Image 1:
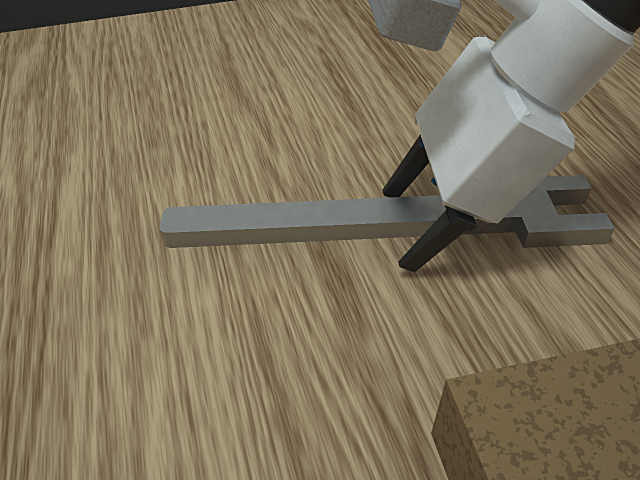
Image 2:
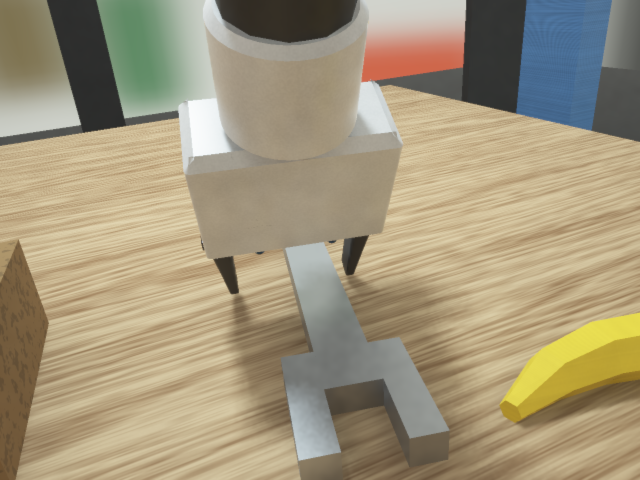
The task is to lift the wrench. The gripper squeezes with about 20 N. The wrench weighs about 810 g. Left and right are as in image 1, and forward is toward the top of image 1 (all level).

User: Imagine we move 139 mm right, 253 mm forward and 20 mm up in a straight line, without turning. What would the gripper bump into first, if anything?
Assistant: The wrench
